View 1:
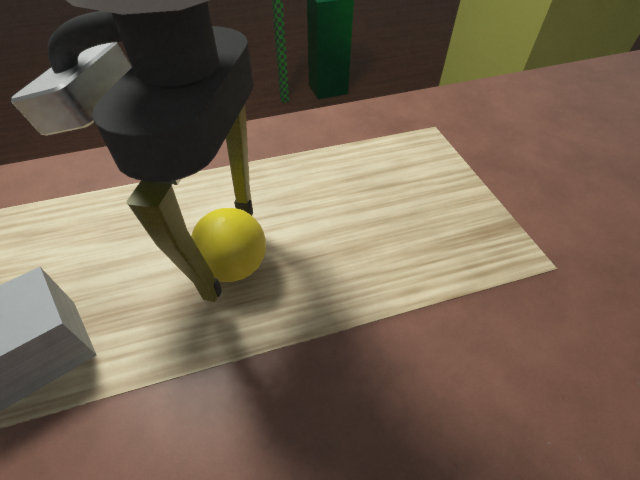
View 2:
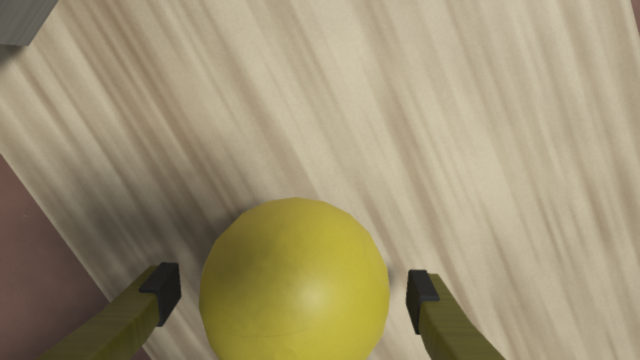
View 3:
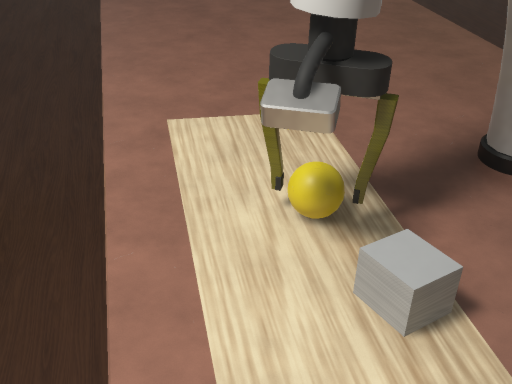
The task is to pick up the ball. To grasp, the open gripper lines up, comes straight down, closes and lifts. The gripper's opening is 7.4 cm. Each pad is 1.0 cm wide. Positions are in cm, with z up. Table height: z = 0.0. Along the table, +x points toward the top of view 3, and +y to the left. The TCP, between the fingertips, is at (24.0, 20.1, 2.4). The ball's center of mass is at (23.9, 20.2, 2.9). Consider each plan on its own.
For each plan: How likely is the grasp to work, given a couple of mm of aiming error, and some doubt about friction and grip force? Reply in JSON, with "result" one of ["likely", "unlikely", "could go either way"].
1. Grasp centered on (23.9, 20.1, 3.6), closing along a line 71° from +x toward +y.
{"result": "could go either way"}
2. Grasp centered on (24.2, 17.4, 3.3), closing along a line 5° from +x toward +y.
{"result": "unlikely"}
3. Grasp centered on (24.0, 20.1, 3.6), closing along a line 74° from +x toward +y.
{"result": "likely"}
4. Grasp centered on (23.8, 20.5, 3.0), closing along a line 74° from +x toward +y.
{"result": "likely"}
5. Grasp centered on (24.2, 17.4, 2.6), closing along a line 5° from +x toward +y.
{"result": "unlikely"}
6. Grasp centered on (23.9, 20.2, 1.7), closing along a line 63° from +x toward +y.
{"result": "likely"}
